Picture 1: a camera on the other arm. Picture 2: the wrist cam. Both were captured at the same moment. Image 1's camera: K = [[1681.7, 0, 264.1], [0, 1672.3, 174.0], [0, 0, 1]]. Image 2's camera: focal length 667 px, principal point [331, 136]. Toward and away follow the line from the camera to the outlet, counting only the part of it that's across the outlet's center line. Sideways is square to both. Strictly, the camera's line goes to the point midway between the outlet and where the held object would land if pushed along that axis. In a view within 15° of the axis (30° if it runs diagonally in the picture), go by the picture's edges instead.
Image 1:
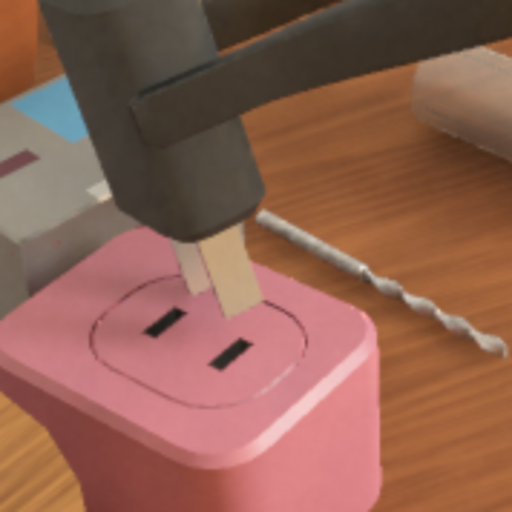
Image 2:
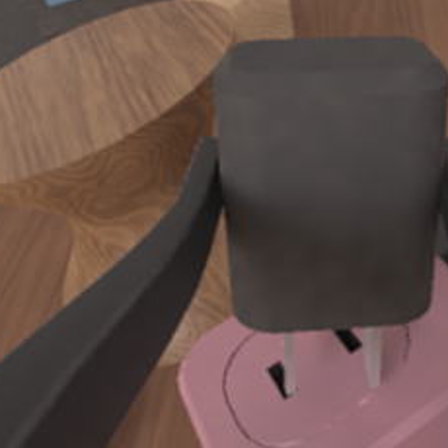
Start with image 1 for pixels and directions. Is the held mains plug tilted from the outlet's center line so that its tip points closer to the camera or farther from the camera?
Closer
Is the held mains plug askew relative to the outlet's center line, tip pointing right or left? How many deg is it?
14° right
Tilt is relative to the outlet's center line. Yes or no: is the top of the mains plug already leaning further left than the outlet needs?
yes
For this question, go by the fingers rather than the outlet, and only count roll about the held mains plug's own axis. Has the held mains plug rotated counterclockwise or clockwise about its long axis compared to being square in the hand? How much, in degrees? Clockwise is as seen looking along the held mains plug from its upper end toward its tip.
5° counterclockwise
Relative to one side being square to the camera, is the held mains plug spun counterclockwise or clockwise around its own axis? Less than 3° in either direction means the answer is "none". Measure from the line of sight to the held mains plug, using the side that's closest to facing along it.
Counterclockwise
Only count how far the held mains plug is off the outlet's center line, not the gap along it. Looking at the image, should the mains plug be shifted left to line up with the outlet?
Yes
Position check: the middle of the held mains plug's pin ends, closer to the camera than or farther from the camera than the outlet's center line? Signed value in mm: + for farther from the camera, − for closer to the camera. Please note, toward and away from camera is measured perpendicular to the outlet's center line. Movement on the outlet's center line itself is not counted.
5.3
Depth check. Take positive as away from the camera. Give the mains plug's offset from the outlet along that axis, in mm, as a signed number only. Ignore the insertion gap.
+5.3
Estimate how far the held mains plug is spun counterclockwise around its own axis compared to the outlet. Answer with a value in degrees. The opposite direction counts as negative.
-22
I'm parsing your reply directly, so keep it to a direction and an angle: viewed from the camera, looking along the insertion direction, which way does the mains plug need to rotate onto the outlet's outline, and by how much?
counterclockwise 22°
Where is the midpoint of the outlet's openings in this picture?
[197, 338]
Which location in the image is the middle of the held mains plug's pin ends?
[226, 299]
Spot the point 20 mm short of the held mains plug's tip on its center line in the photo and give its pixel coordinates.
[182, 180]
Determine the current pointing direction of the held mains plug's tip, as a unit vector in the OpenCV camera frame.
[0.31, 0.89, 0.35]
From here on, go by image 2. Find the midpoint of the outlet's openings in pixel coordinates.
[314, 357]
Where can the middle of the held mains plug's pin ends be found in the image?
[331, 376]
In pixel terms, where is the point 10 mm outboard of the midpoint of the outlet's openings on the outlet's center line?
[295, 319]
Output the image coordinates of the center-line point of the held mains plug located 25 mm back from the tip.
[331, 244]
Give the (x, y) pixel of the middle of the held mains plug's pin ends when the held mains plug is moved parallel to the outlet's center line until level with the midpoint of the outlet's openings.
[335, 386]
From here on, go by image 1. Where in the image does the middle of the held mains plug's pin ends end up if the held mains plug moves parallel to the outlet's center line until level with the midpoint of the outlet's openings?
[227, 312]
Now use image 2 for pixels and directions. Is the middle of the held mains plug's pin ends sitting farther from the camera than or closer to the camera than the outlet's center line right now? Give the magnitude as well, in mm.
7.1 mm closer
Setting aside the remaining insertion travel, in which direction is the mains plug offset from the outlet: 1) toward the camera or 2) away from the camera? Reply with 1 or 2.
1
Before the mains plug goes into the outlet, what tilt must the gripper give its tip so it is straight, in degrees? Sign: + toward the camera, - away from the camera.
-2°
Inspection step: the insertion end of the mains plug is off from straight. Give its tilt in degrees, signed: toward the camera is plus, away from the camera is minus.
2°
